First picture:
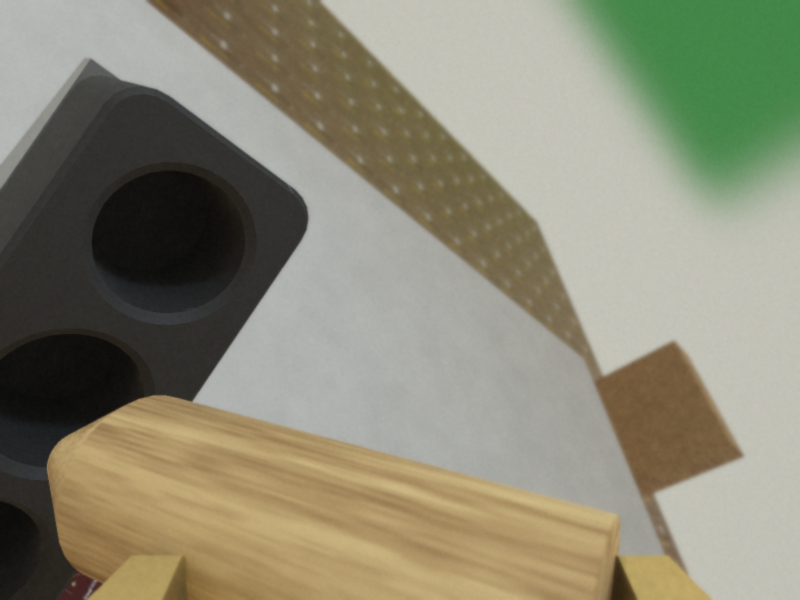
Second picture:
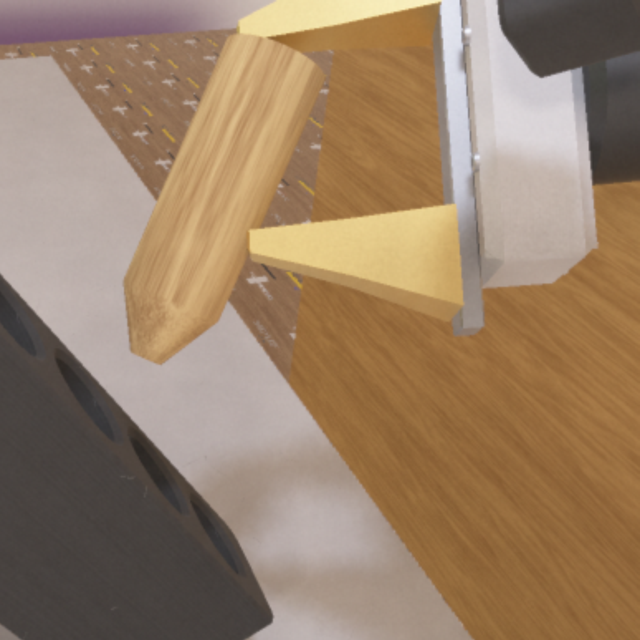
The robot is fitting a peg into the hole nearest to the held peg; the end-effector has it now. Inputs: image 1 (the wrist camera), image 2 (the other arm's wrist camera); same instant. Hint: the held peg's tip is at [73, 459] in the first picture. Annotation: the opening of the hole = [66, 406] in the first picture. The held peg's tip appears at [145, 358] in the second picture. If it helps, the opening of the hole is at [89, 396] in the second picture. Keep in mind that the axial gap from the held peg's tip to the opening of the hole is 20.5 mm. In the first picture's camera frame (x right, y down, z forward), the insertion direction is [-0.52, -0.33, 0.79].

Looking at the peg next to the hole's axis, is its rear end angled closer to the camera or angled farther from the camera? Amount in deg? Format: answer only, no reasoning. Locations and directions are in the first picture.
Closer, 6 degrees
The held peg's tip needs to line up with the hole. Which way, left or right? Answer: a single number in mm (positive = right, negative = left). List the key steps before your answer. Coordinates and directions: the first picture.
Tip at [73, 459], hole at [66, 406]
Gap along the axis ≈ 20.5 mm
Pushed straight in, it lands at [64, 407]
Its miss has a component of 2.0 px left
Scale that way ≈ 5.49 px/mm
Offset = 2.0 / 5.49 = 0.4 mm
Answer: 0.4
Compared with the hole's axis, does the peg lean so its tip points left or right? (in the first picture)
Left
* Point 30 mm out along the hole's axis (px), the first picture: [80, 488]
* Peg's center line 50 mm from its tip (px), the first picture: [293, 539]
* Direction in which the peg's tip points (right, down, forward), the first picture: [-0.89, -0.12, 0.45]
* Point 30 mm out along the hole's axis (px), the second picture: [171, 339]
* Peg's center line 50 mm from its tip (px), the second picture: [214, 200]
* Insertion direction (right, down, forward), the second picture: [-0.81, 0.56, 0.18]
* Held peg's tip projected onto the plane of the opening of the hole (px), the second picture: [90, 397]
